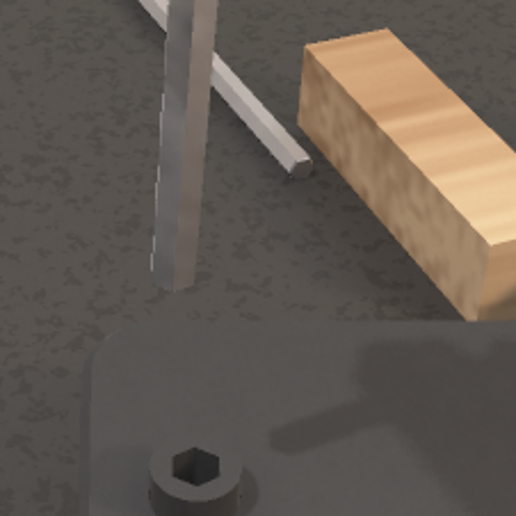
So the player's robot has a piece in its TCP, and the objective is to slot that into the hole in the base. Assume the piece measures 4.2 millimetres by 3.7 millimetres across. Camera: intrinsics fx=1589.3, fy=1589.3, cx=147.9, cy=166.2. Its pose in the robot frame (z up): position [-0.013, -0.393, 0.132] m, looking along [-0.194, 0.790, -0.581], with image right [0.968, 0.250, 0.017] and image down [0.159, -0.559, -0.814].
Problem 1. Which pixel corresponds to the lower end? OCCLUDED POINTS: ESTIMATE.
(172, 278)

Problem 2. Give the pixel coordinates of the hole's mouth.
(195, 466)

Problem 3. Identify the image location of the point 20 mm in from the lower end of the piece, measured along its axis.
(187, 80)

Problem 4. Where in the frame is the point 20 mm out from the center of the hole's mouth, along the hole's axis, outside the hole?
(203, 302)

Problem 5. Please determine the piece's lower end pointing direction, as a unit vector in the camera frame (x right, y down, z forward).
[-0.05, 0.83, 0.56]

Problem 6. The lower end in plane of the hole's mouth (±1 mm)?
no

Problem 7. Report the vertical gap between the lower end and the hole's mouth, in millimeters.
20.9 mm

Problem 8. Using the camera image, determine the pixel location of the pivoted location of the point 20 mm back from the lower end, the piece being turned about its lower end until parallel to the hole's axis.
(179, 83)

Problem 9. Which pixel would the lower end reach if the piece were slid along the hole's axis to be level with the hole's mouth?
(166, 450)

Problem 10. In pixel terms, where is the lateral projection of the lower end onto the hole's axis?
(204, 294)

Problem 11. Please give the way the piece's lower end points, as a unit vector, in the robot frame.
[-0.03, -0.03, -1.00]

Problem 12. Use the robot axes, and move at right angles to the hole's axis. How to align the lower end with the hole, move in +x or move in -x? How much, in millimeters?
+x, 3.1 mm

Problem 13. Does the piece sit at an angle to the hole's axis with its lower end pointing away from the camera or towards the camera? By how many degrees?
towards, 1°

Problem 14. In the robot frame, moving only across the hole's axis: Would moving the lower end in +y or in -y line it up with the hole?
-y

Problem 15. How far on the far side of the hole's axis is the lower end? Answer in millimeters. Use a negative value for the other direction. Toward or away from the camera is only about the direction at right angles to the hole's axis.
1.9

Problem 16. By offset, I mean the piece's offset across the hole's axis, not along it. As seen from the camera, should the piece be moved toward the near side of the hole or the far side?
near
